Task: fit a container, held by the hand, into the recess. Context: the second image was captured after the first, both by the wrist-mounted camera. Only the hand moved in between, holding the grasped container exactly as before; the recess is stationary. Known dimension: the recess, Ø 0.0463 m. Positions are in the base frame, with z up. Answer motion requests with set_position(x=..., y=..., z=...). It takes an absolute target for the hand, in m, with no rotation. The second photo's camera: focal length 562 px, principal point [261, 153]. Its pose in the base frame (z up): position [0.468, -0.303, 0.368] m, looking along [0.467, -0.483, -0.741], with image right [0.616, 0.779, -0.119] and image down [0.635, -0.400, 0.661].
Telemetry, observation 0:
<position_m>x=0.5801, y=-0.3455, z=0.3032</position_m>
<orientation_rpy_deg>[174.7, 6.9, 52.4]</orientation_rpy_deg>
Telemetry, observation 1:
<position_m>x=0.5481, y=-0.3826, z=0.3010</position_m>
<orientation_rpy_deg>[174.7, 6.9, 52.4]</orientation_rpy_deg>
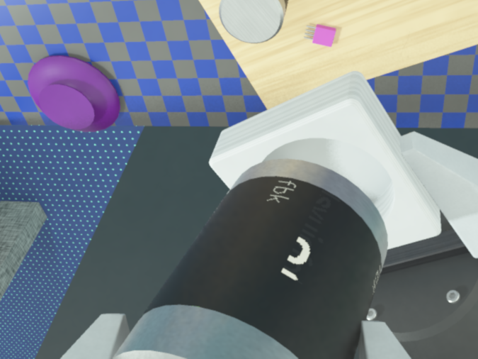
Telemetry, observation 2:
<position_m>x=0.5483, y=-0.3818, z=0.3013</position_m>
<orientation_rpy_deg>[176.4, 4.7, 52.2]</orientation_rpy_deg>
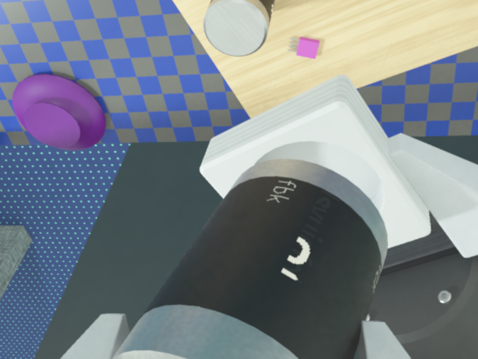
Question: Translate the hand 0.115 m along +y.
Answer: set_position(x=0.5483, y=-0.2668, z=0.3013)
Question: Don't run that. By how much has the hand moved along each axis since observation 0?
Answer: x=-0.0318, y=-0.0363, z=-0.0019
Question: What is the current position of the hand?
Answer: x=0.5483, y=-0.3818, z=0.3013
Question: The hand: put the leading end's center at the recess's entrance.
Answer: set_position(x=0.5659, y=-0.3938, z=0.2712)
